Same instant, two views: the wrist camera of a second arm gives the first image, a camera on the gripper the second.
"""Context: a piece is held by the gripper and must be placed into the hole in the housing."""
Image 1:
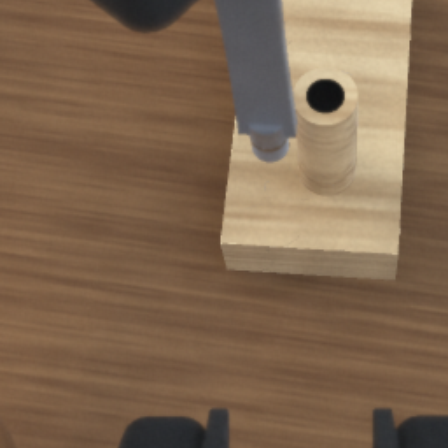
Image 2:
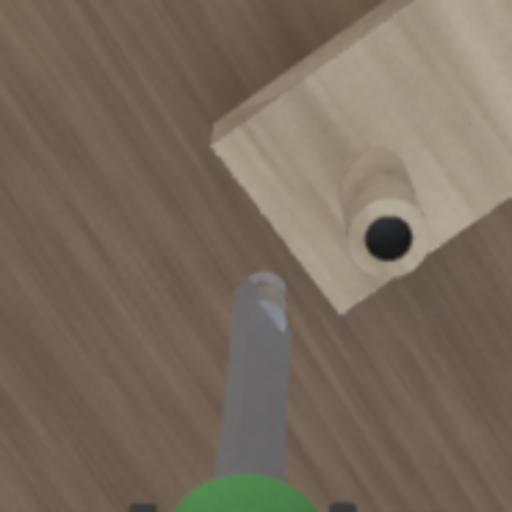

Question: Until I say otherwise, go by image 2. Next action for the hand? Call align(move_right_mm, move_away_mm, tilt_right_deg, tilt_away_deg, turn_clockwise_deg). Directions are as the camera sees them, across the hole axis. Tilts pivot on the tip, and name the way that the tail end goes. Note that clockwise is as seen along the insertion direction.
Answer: align(12.7, -0.6, 2, -1, 0)
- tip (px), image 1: (270, 145)
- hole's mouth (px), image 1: (325, 95)
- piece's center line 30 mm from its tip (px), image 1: (250, 11)
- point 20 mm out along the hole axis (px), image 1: (322, 7)
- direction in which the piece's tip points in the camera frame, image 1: [-0.01, 0.37, 0.93]
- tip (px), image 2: (264, 292)
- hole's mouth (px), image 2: (388, 238)
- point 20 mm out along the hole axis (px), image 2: (407, 305)
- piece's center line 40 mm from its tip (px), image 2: (250, 489)
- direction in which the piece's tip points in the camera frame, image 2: [-0.01, -0.29, 0.96]
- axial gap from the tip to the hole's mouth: 9 mm
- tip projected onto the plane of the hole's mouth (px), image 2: (263, 264)
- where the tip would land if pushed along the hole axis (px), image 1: (274, 177)
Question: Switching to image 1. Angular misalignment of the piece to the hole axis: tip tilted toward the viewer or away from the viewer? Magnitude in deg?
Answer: away, 2.4°
